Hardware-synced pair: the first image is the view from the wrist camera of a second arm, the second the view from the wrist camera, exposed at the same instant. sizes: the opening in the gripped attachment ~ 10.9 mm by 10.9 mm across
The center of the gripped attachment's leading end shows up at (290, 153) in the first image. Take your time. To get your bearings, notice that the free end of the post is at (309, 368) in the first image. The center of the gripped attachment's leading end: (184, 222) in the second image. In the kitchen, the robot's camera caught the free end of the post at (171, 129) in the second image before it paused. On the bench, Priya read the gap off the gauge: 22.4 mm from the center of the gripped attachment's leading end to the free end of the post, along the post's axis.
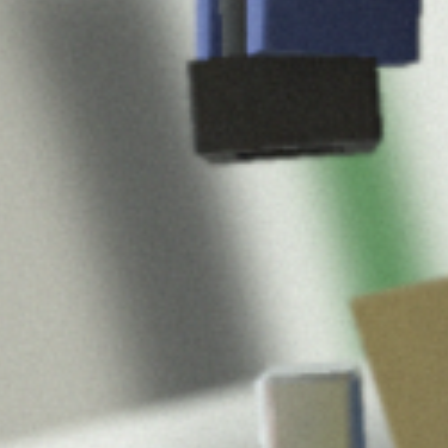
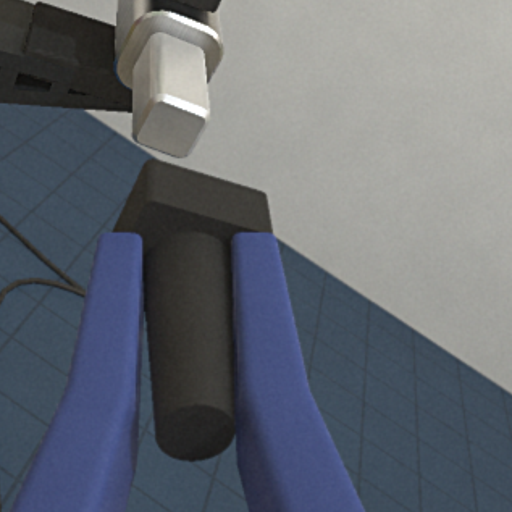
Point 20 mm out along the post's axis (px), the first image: (295, 175)
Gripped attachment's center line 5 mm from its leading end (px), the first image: (286, 106)
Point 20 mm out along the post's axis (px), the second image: (173, 210)
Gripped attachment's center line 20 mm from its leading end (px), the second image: (190, 329)
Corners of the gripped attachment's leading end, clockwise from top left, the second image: (147, 154), (270, 192), (219, 284), (101, 251)
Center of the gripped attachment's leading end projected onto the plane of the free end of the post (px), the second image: (180, 130)
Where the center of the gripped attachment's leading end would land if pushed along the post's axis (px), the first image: (306, 366)
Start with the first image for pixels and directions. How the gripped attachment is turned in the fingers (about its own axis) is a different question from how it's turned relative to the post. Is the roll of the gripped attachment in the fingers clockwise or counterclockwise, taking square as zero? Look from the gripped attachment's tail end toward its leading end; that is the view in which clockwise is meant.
Clockwise
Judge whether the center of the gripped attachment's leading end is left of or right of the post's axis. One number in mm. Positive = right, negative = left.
-0.4
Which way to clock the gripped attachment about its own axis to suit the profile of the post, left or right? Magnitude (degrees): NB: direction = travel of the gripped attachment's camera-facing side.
4° left
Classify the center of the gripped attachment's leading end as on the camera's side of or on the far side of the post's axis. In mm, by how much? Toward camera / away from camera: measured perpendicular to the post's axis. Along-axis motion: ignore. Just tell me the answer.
1.4 mm to the far side
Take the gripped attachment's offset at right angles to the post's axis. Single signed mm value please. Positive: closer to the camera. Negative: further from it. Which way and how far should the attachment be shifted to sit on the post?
1.4
